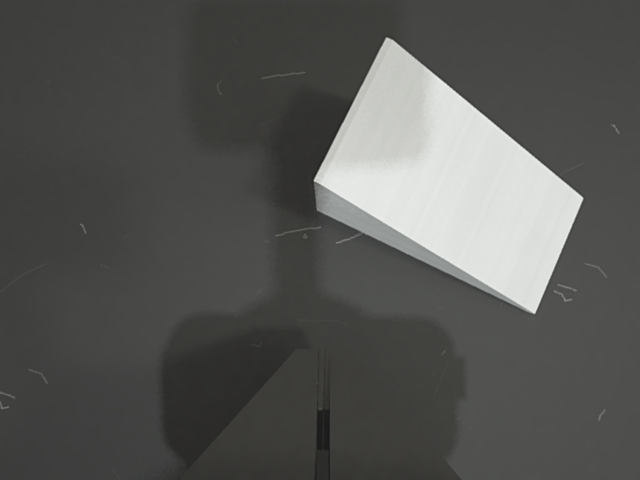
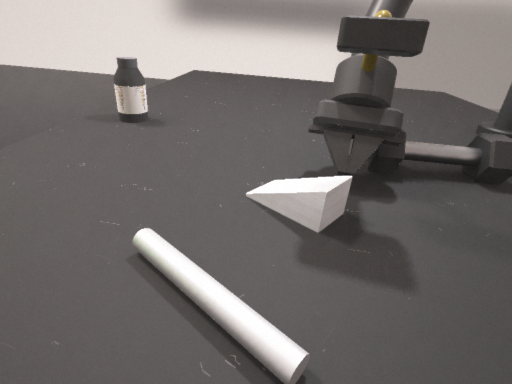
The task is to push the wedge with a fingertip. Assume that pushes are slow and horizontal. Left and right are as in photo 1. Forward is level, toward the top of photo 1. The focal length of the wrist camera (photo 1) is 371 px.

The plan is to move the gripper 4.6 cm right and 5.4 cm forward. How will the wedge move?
It slides, and turns counterclockwise by about 35° (seen from above).

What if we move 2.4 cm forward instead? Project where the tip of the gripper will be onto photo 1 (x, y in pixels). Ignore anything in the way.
[323, 290]

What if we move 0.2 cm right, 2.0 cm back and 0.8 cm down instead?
[330, 426]

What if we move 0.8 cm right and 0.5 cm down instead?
[348, 365]
